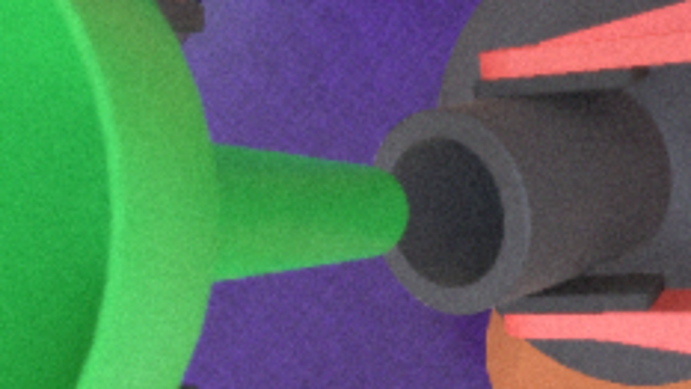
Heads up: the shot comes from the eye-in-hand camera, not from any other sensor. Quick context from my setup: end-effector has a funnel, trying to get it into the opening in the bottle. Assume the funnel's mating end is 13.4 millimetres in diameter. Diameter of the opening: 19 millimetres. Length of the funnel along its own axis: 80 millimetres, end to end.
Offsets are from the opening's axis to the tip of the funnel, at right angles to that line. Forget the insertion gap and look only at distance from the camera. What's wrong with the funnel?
Too far from the camera.
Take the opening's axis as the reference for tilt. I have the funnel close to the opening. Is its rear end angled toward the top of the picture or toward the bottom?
Top
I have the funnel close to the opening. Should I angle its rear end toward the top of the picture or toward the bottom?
Bottom
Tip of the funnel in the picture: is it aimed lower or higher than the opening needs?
lower
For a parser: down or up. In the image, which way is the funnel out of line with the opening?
up
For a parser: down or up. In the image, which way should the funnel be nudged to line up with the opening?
down
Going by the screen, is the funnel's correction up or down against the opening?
The correction is down on the screen.
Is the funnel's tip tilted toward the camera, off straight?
No.
